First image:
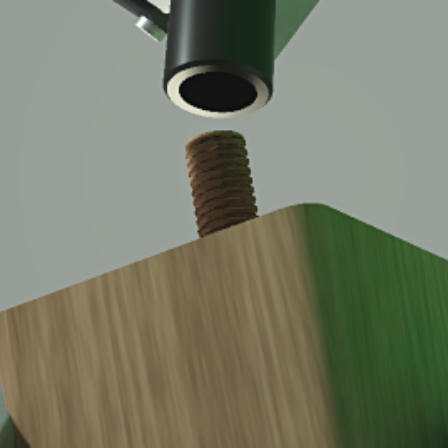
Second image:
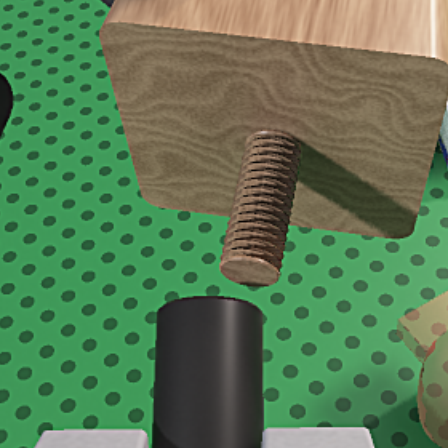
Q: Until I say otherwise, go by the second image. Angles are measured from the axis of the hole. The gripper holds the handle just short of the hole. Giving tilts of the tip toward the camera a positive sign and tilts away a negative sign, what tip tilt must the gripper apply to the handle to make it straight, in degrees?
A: -7°

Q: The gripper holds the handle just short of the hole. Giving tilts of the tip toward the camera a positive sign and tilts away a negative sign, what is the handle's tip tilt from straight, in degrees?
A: +7°

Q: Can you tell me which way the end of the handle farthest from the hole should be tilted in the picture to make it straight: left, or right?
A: Left

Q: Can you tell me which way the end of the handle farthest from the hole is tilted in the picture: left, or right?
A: Right

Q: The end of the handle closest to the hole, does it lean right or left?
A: It leans left.

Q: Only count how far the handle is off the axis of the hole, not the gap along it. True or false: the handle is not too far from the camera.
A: True

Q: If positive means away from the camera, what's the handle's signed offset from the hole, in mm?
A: -3.1 mm

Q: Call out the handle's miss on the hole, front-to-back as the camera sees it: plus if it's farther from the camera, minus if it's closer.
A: -3.1 mm

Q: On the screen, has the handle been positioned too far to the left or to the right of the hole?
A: It has been positioned too far to the right.
